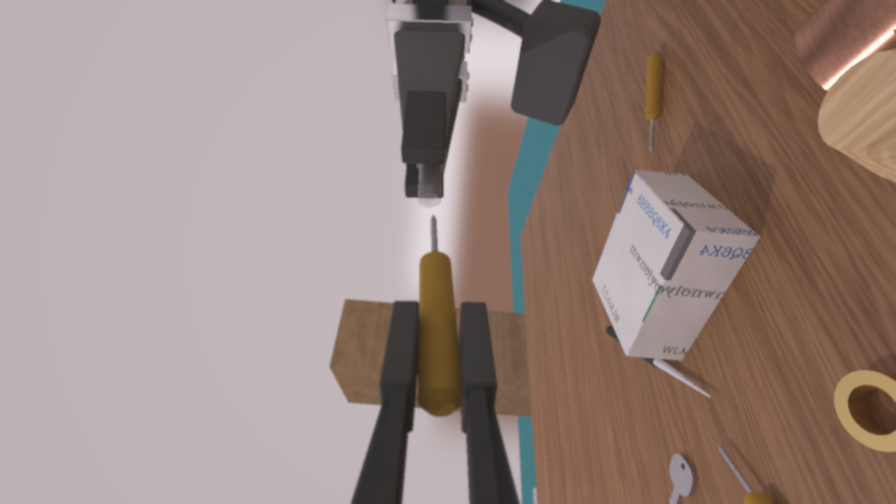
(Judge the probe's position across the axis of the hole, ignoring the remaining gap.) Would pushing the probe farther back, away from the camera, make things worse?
No
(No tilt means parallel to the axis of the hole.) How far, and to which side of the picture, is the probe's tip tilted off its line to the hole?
2° to the left
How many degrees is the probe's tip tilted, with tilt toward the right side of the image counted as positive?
-2°
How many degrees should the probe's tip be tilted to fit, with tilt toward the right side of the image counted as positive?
2°
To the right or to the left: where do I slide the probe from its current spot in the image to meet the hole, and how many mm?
To the left, 1.8 mm
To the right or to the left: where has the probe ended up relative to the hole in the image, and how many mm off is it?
To the right, 1.8 mm
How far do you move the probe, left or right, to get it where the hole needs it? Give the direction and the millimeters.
1.8 mm left
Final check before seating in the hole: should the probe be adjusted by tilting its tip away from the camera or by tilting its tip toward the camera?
It should be adjusted by tilting its tip 19° toward the camera.
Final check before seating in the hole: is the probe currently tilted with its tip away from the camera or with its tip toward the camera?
It is tilted with its tip 19° away from the camera.
